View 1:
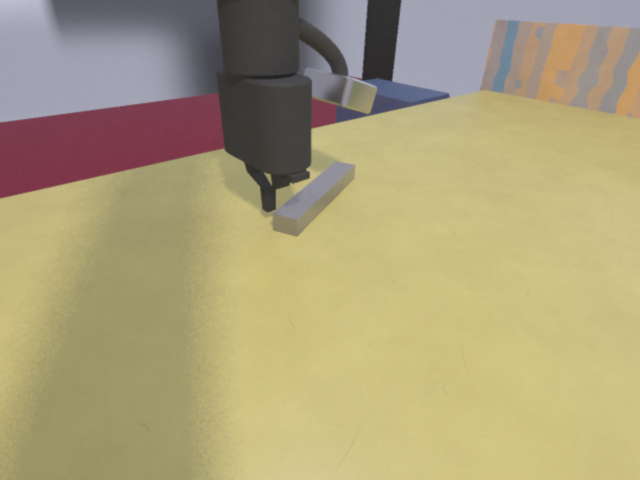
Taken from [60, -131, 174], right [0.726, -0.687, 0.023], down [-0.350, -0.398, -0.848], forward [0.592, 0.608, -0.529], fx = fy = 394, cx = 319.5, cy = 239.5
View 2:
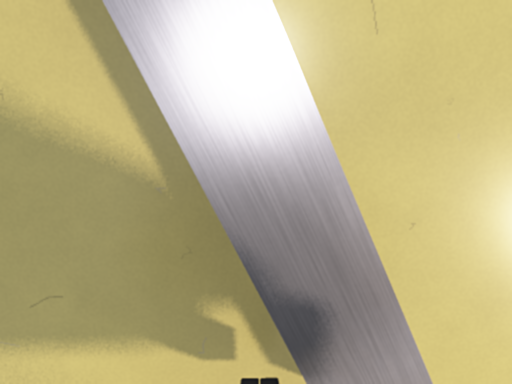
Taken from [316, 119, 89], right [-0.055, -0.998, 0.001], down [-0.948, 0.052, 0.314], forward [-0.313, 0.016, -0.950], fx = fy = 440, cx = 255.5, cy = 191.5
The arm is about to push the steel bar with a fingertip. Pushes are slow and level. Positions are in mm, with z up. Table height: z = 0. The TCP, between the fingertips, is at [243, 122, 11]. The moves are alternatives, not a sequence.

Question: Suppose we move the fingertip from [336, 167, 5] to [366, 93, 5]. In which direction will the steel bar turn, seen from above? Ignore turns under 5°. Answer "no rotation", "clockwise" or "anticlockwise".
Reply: clockwise

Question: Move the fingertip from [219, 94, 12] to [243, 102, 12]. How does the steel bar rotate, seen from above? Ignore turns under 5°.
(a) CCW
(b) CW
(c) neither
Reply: c

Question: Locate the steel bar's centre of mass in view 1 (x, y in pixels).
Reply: [319, 193]

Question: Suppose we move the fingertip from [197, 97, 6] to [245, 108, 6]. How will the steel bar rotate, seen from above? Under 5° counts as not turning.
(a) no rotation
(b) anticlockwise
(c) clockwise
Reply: a

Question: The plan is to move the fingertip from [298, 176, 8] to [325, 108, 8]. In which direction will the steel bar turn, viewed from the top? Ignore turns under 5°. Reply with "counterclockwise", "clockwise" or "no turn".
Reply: clockwise

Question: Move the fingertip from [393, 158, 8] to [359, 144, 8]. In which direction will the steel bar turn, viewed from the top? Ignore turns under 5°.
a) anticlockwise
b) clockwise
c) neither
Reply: c

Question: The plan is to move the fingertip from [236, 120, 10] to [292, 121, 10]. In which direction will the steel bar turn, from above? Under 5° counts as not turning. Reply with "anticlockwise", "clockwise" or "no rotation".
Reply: anticlockwise

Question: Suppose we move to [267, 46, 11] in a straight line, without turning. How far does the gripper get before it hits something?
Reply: About 7 mm
